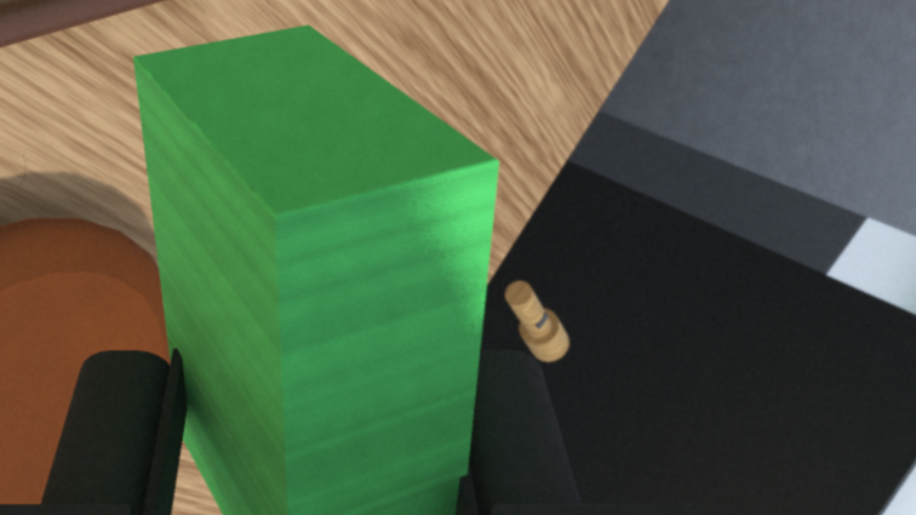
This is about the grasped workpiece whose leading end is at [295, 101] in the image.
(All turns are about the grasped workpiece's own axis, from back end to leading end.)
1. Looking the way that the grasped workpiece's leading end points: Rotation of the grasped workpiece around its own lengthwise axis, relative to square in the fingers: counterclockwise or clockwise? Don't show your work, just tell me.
Clockwise
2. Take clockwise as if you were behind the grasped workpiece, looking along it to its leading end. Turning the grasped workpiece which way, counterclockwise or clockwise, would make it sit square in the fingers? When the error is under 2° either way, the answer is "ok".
Counterclockwise
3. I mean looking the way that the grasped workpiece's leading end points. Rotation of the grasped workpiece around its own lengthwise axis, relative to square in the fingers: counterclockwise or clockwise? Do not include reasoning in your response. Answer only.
Clockwise
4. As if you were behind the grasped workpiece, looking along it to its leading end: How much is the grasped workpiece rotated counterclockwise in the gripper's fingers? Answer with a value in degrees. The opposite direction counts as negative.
-25
